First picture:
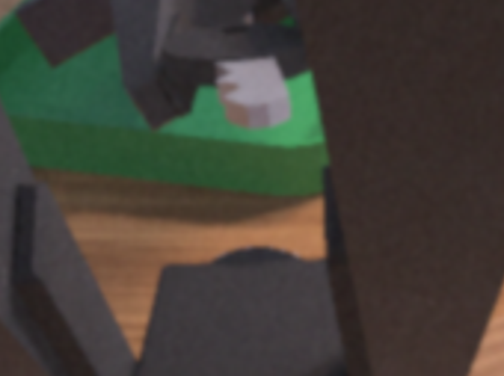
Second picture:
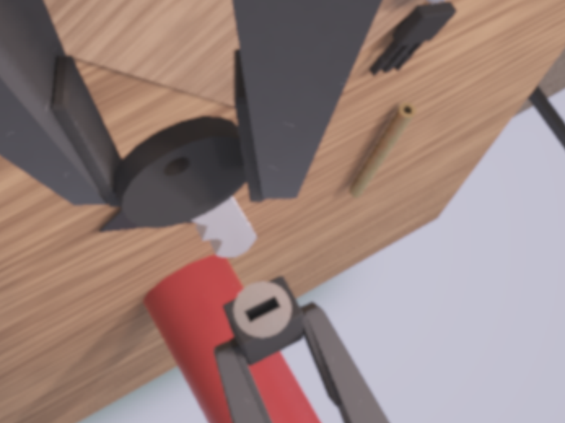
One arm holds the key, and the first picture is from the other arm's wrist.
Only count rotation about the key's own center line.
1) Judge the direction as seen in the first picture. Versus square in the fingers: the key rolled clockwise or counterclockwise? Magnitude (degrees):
26° clockwise
